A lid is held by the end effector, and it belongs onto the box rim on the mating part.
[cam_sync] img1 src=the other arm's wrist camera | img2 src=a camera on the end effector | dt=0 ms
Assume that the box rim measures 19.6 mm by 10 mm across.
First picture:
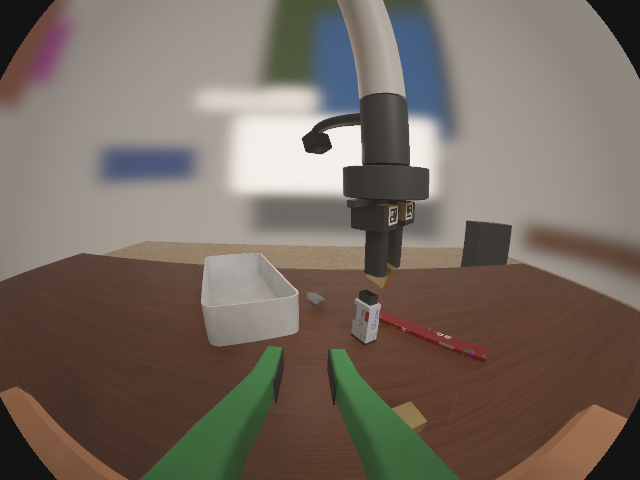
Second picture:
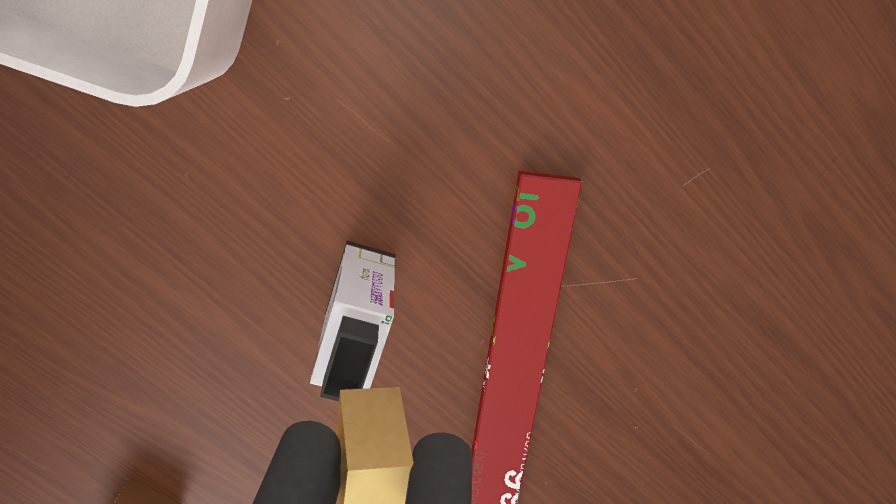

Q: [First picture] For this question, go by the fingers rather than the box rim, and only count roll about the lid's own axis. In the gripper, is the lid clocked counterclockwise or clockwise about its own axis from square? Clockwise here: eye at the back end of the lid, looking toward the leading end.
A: clockwise
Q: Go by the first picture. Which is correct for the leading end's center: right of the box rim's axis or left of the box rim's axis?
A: right
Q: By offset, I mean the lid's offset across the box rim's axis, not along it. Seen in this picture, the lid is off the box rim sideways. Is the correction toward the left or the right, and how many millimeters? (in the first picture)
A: Toward the left, 8 mm
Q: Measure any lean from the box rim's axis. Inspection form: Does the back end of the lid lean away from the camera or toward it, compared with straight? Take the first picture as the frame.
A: The back end leans 2.1° toward the camera.
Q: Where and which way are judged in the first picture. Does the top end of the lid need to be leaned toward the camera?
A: No
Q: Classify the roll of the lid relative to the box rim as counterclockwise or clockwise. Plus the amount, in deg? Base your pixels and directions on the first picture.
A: counterclockwise, 11.6 degrees
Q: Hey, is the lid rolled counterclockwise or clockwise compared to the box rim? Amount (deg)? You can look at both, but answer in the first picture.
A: counterclockwise, 11.6 degrees
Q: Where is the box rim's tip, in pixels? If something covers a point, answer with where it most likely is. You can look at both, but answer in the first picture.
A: [368, 293]
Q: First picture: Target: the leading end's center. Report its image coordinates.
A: [377, 281]
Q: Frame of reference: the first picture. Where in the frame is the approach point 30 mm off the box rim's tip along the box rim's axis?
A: [371, 266]
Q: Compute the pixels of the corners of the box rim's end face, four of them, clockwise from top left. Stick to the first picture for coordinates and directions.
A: [359, 291], [366, 289], [378, 295], [371, 297]
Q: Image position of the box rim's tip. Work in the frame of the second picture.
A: [348, 369]
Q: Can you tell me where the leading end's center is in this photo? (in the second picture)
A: [365, 419]
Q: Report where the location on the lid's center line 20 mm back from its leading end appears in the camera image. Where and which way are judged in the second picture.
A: [375, 492]
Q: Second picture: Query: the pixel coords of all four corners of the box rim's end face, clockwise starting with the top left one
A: [339, 331], [378, 341], [357, 405], [319, 396]
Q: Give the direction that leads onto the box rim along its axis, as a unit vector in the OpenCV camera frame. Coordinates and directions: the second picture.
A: [-0.07, -0.34, 0.94]
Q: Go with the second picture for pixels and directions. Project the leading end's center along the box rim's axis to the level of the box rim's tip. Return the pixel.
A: [367, 390]
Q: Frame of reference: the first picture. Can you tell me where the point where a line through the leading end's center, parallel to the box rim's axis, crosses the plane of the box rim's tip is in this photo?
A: [376, 293]
